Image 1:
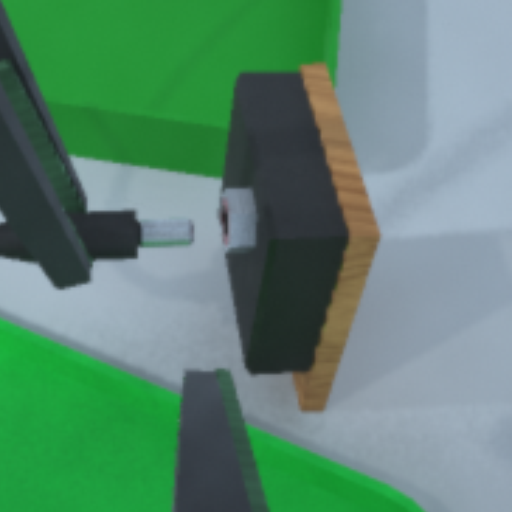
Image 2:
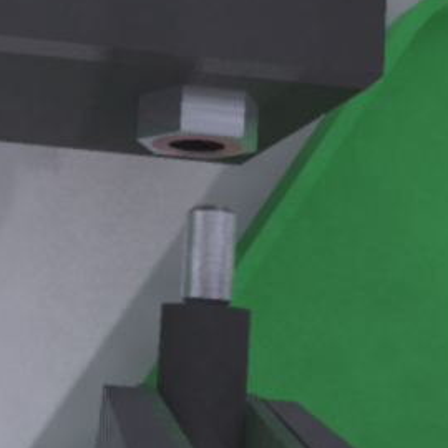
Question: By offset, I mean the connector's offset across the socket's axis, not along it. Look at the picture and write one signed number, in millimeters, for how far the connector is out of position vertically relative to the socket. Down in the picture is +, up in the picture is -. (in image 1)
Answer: +1.8 mm

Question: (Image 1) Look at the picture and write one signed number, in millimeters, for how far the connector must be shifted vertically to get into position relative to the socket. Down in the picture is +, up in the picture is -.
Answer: -1.8 mm

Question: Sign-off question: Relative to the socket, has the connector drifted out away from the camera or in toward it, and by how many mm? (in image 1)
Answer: In toward the camera, 1.2 mm
